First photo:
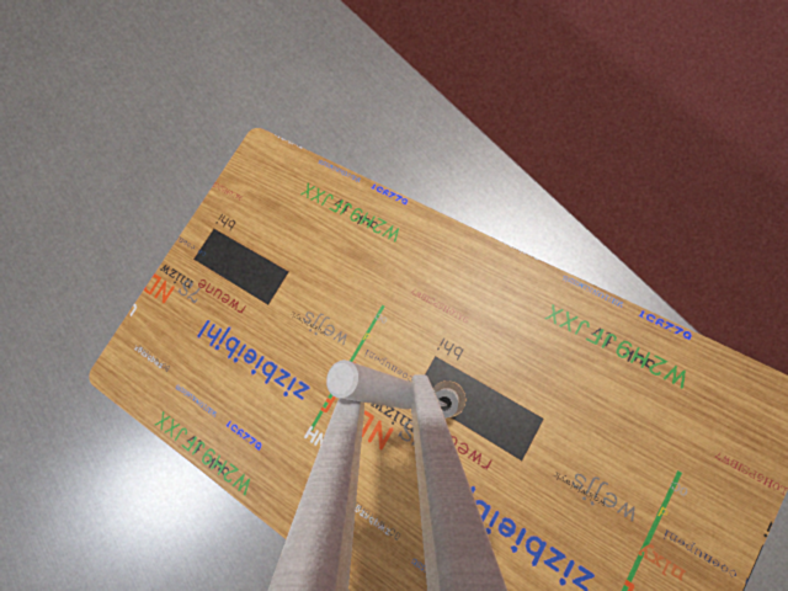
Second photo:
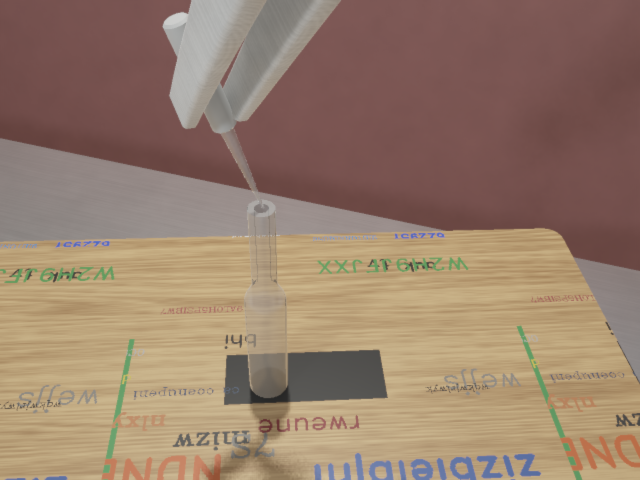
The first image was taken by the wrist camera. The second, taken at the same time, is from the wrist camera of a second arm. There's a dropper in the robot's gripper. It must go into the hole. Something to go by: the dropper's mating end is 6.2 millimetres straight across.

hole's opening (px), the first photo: (444, 403)
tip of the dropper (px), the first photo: (445, 404)
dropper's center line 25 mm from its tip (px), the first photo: (427, 400)
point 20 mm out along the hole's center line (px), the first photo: (443, 405)
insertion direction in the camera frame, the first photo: [0.17, 0.22, 0.96]
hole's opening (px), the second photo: (261, 208)
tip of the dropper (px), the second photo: (263, 207)
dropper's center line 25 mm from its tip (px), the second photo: (244, 166)
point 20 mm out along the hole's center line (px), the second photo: (259, 172)
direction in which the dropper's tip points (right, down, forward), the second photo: [0.28, 0.69, 0.67]
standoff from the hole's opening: 0.3 mm
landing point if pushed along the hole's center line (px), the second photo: (263, 208)
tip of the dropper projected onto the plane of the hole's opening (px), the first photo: (445, 404)
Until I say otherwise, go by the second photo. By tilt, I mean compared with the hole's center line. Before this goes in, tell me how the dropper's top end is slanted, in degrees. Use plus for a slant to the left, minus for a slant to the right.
+18°
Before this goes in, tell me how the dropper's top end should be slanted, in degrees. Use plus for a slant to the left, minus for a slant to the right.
-18°
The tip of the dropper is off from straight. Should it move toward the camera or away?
toward
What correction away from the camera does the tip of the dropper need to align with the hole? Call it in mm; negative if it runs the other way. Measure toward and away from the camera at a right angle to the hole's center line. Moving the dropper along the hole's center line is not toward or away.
+0.2
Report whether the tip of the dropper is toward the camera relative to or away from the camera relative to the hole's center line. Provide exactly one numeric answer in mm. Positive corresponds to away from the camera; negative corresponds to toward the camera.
-0.2
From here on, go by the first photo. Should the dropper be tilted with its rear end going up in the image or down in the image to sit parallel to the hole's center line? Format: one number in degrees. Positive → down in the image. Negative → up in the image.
+7
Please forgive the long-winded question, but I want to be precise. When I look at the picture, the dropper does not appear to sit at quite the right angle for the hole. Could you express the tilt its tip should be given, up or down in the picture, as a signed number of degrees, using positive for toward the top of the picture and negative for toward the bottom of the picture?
+7°
